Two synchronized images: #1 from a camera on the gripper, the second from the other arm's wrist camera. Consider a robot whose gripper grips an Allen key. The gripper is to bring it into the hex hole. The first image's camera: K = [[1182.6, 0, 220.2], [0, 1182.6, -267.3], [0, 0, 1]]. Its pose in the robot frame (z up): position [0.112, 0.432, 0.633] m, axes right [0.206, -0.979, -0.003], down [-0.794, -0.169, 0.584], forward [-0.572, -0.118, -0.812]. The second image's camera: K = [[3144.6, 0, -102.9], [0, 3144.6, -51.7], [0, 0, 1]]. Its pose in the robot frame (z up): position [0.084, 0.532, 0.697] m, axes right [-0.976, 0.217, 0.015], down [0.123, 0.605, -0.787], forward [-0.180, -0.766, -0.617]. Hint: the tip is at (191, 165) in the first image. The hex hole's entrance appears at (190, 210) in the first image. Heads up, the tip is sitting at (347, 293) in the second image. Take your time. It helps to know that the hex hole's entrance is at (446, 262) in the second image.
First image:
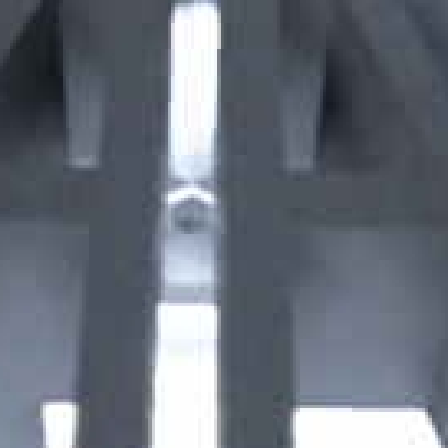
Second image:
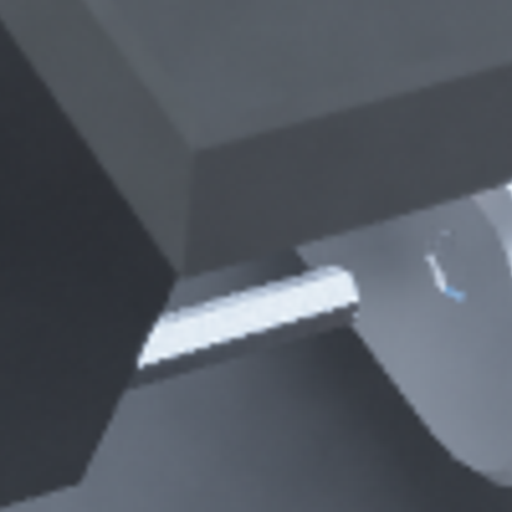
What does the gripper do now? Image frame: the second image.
It's lined up and straight, so slide it straight in.
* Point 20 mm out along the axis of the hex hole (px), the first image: (195, 50)
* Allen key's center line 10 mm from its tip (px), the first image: (193, 84)
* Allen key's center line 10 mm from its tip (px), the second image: (182, 342)
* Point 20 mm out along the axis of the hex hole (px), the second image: (117, 360)
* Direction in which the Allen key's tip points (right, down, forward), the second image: [0.92, -0.23, 0.31]
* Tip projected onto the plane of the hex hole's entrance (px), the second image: (446, 263)
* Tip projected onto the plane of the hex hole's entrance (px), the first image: (190, 210)
